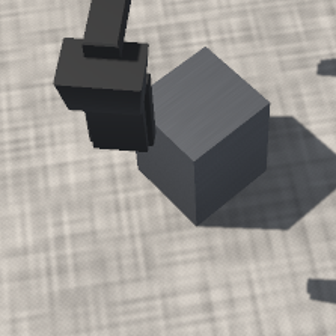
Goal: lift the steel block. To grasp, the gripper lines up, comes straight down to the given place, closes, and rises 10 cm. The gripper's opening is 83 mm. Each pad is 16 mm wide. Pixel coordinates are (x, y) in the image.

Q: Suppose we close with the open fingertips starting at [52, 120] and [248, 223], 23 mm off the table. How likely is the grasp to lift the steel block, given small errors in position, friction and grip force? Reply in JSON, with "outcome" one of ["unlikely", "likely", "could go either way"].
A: {"outcome": "could go either way"}
